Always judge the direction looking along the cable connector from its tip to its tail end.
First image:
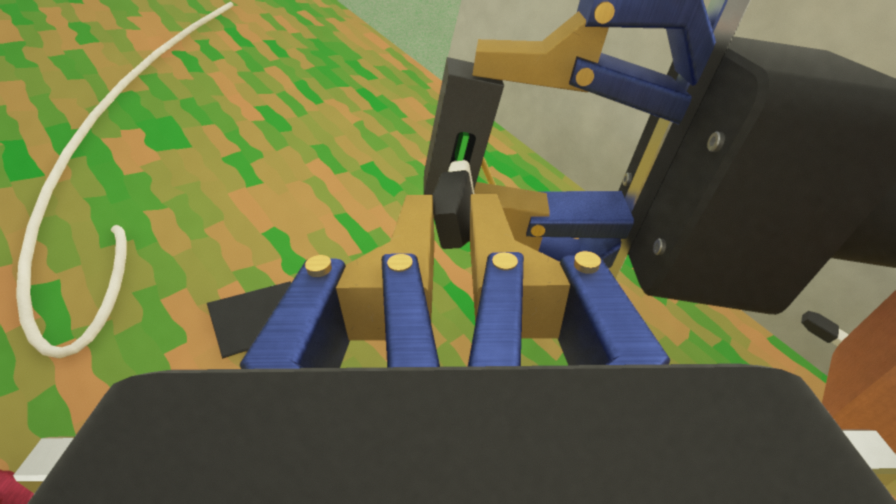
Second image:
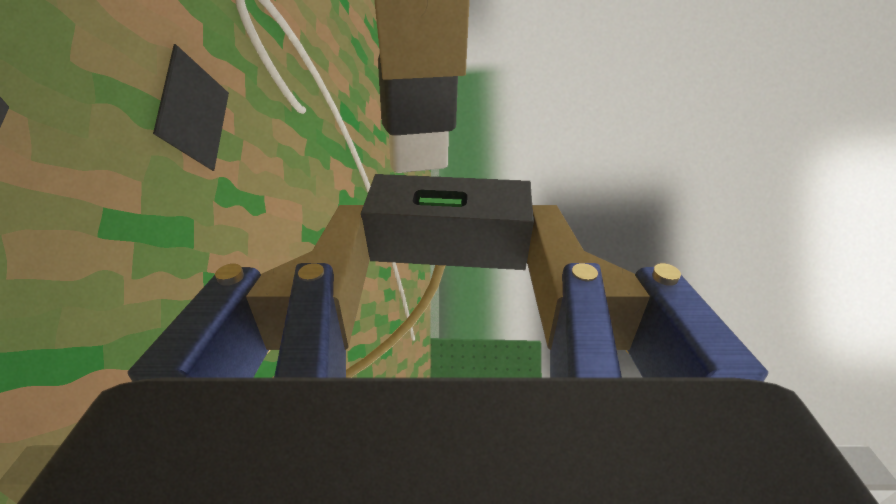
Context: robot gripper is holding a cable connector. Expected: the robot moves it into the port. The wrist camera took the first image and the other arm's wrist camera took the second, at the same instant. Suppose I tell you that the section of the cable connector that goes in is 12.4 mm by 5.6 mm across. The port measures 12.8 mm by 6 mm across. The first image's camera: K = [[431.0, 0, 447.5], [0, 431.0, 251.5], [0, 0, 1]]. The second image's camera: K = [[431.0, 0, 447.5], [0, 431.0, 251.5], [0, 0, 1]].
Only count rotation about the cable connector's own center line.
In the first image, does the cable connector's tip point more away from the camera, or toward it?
Away
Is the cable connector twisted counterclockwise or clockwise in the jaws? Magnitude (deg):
Clockwise, 10.1 deg
